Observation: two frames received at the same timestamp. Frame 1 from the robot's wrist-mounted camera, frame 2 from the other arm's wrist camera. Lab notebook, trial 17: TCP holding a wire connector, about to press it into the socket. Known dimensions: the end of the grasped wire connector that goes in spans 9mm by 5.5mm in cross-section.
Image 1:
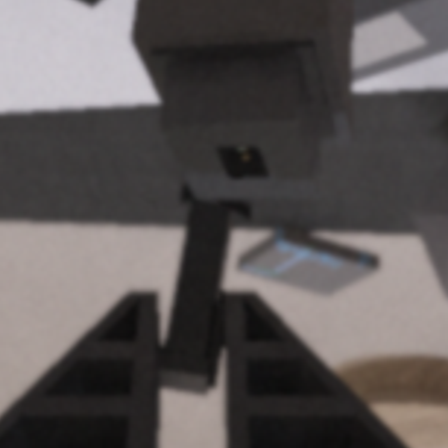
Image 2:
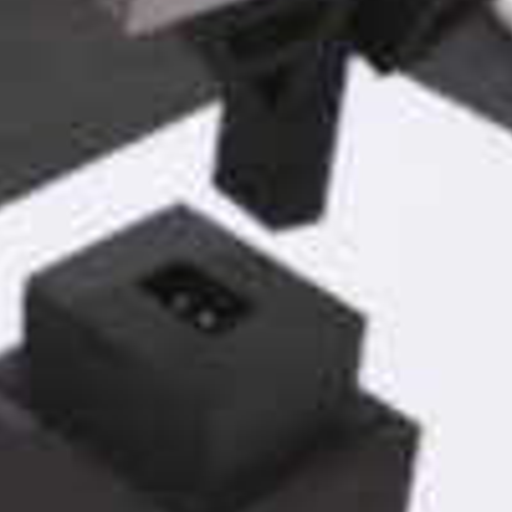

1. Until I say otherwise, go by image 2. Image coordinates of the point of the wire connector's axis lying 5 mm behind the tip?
[274, 149]
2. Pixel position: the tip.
[266, 205]
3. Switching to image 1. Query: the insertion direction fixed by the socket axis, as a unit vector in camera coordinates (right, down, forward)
[0.08, -0.85, 0.52]
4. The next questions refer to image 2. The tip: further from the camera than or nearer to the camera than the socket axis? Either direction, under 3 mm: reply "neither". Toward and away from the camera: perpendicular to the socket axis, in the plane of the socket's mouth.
neither
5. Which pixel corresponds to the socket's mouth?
[195, 295]
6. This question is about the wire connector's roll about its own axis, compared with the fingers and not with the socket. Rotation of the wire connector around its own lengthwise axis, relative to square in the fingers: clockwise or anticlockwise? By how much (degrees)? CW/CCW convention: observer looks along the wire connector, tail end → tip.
anticlockwise, 1 deg
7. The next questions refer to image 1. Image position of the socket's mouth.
[243, 162]
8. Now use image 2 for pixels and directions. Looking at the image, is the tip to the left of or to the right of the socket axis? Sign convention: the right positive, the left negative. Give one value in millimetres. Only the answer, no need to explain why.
5
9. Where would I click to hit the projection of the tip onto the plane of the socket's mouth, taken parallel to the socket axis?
[254, 306]
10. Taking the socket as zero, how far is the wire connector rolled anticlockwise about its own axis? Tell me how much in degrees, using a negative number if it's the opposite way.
-12
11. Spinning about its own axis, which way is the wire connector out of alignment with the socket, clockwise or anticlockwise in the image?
It's out clockwise.
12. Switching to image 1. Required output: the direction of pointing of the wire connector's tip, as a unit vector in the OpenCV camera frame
[0.16, -0.87, 0.46]
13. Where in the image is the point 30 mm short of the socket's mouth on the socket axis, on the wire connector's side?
[227, 376]
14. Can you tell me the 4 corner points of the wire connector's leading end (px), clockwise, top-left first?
[190, 199], [232, 205], [232, 230], [192, 224]
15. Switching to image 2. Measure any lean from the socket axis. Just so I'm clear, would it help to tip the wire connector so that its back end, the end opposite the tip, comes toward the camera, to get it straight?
Yes
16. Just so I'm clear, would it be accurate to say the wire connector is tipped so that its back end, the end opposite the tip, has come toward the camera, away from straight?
No
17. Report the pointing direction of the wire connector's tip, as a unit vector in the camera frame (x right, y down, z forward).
[-0.10, 0.84, 0.54]
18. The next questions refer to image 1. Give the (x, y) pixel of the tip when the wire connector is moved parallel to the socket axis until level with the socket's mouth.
[218, 149]
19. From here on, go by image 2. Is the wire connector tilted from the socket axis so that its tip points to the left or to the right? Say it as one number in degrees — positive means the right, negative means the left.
-2
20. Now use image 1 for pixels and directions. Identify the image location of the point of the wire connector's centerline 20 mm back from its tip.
[185, 366]
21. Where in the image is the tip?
[212, 215]
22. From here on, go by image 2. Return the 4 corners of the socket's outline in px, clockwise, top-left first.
[128, 282], [180, 255], [263, 309], [211, 337]
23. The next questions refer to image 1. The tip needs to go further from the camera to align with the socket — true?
yes
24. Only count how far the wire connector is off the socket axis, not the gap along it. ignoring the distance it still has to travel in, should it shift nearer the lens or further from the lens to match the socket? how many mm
further from the lens, 3 mm
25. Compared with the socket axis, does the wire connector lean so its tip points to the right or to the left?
right
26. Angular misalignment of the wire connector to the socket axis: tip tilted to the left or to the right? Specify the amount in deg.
right, 5 deg
